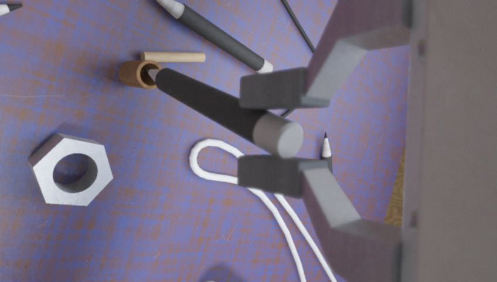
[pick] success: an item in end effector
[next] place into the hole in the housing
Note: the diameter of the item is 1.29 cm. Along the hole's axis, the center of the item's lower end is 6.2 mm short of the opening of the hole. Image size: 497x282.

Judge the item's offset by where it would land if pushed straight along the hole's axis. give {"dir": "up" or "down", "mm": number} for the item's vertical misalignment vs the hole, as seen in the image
{"dir": "up", "mm": 2.5}
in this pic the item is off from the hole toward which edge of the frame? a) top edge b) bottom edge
a
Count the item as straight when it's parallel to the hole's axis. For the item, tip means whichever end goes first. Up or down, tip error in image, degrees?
Up 10°
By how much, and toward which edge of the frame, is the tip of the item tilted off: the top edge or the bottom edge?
10° toward the top edge
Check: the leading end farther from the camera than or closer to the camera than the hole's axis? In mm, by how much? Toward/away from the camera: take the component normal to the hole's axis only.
4.9 mm closer
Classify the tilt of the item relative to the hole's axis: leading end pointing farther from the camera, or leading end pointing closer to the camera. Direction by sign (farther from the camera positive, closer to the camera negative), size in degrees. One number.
3
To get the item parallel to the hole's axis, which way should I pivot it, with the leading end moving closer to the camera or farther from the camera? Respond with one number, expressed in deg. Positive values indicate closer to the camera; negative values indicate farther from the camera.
3
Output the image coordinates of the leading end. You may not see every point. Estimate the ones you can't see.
(147, 70)
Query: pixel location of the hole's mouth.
(150, 74)
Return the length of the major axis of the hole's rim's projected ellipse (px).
23
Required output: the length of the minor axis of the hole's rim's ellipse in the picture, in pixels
21
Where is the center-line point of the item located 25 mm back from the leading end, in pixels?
(164, 78)
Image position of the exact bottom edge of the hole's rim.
(151, 85)
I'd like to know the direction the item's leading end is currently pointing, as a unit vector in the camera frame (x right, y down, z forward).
[-0.59, -0.34, 0.73]
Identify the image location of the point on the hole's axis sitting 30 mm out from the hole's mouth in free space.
(173, 75)
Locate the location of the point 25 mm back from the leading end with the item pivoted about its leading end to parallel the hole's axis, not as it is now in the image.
(166, 70)
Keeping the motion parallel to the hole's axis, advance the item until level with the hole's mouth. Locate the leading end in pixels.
(142, 70)
